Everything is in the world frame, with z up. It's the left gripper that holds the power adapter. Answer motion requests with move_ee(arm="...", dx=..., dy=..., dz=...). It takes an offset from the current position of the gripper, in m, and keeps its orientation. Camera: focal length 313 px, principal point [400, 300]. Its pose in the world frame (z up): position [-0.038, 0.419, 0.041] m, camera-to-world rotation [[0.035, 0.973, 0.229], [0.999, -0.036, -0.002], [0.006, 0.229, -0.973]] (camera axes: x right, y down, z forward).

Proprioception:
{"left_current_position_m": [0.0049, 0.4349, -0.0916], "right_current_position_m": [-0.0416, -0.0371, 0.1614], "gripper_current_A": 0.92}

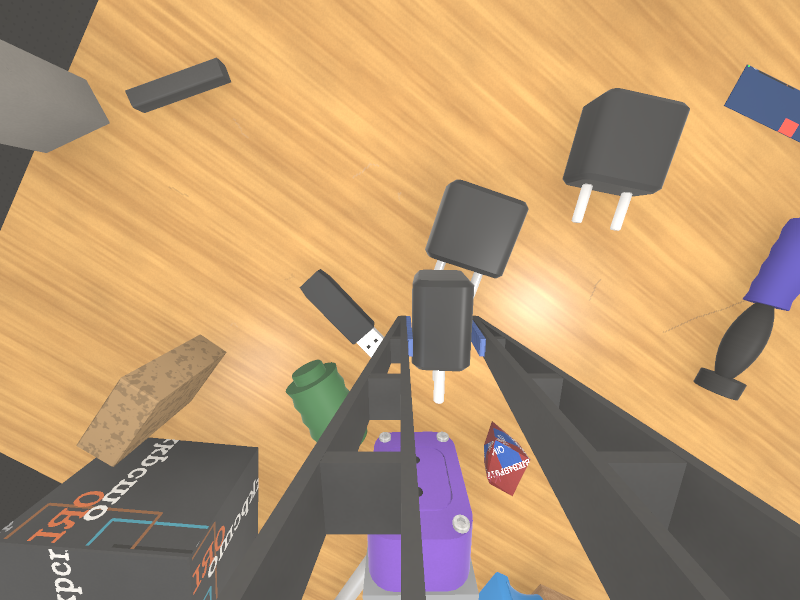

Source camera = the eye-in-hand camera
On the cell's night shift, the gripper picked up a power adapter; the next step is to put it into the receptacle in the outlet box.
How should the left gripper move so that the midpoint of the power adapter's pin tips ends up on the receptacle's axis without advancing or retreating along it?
move_ee(arm="left", dx=-0.0003, dy=-0.0100, dz=0.0054)

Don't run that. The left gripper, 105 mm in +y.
move_ee(arm="left", dx=0.0000, dy=0.1050, dz=0.0000)
